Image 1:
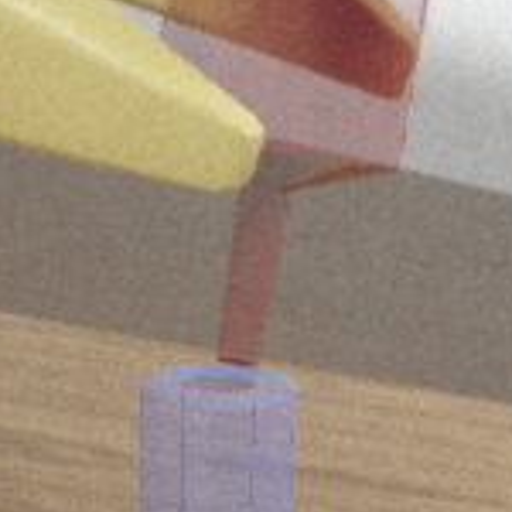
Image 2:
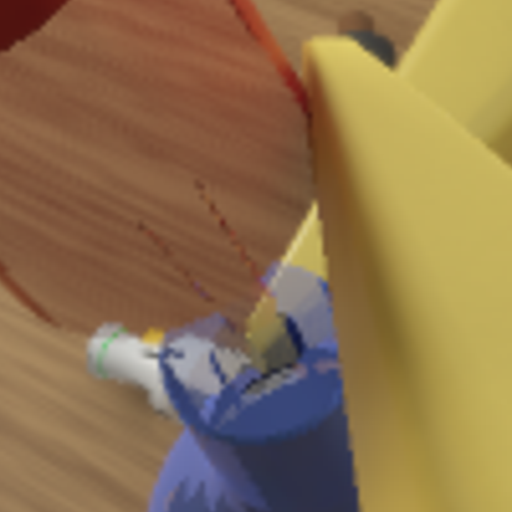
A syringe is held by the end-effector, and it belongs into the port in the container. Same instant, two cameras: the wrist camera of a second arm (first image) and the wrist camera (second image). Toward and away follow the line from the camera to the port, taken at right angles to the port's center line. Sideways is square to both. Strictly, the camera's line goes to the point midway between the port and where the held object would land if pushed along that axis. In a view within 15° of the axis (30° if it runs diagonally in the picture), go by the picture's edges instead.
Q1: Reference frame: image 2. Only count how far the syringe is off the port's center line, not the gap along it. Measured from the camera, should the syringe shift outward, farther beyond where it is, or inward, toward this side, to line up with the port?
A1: Inward
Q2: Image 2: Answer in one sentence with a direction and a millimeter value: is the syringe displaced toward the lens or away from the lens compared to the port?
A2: It is displaced 1.7 mm away from the lens.
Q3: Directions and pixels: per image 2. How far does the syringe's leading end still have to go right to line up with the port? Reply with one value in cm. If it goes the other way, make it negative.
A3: -0.08
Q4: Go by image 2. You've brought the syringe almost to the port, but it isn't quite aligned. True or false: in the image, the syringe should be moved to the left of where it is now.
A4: True
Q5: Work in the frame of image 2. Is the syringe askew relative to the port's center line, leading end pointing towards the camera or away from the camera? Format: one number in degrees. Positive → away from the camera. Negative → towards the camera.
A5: -7
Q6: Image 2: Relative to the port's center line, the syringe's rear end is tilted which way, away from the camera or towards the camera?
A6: away
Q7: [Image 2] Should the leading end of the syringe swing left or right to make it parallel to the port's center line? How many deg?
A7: left, 6 degrees
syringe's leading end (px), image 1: (236, 362)
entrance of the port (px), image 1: (218, 383)
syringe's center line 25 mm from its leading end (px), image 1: (289, 51)
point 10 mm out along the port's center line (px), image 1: (220, 261)
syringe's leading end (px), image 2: (251, 309)
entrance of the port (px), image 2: (256, 349)
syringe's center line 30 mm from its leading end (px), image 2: (57, 57)
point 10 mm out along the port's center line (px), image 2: (224, 287)
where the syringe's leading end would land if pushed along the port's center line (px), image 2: (257, 322)
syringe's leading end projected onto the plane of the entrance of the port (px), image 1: (235, 387)
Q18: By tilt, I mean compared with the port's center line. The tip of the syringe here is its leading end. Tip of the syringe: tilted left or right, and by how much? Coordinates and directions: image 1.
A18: Left by 8°
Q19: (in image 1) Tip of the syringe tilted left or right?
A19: Left
